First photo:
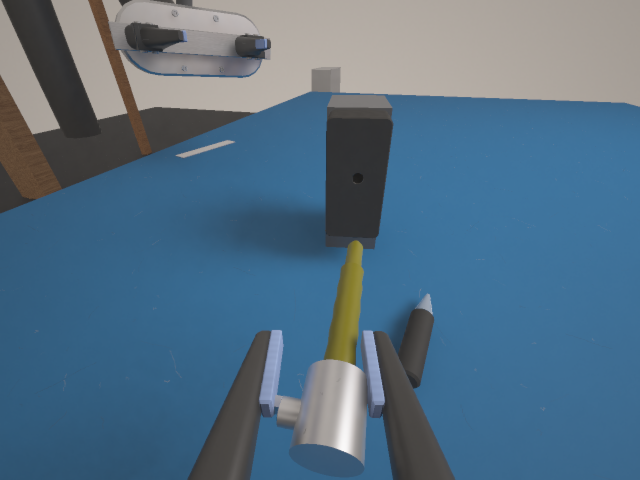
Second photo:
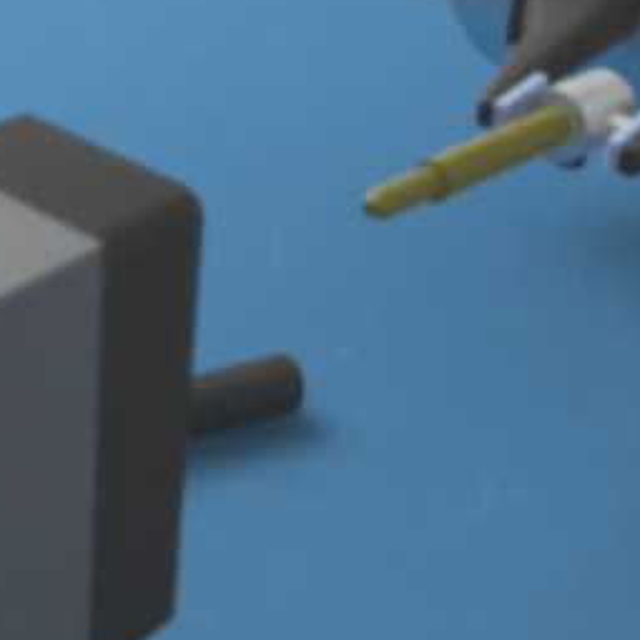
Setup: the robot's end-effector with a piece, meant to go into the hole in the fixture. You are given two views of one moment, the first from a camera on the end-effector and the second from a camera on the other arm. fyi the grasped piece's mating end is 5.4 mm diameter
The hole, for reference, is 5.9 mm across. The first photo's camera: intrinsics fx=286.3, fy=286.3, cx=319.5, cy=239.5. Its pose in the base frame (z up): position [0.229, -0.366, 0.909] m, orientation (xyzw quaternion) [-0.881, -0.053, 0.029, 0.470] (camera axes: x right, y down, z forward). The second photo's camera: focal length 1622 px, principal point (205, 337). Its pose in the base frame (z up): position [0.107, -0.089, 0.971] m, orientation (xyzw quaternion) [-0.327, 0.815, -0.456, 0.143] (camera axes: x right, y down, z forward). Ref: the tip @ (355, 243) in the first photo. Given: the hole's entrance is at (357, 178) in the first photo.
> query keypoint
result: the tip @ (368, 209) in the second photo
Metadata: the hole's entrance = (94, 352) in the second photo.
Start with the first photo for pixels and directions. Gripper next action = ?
Swing the piece's rear end 5° to the right, pivoting on its tip. Move the piece 1.5 mm to the right. Then push it straight in.
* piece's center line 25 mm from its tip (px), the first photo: (349, 292)
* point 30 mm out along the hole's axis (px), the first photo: (358, 203)
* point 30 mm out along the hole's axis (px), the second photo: (237, 272)
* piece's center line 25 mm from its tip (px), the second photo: (464, 166)
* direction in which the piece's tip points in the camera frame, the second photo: [-0.71, 0.33, -0.62]
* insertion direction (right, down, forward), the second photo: [-0.65, 0.38, -0.66]
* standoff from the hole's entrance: 61.1 mm
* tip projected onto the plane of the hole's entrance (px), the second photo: (102, 361)
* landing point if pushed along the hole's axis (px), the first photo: (355, 179)
